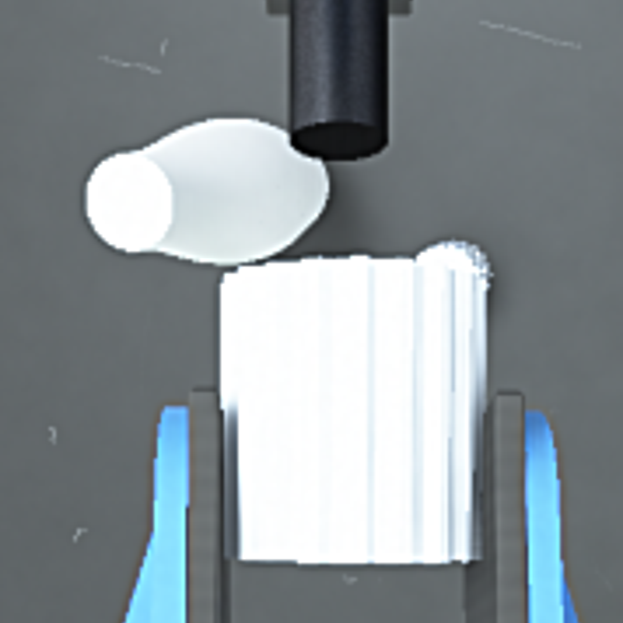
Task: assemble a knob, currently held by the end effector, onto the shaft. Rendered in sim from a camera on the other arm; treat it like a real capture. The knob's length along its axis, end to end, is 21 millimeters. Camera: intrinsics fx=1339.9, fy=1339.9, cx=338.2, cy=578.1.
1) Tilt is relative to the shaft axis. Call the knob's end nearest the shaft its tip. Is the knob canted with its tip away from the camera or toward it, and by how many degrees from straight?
Tip toward the camera, 7°

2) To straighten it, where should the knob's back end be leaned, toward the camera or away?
It should be leaned toward the camera.

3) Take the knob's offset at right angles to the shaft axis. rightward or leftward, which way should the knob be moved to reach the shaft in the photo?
leftward
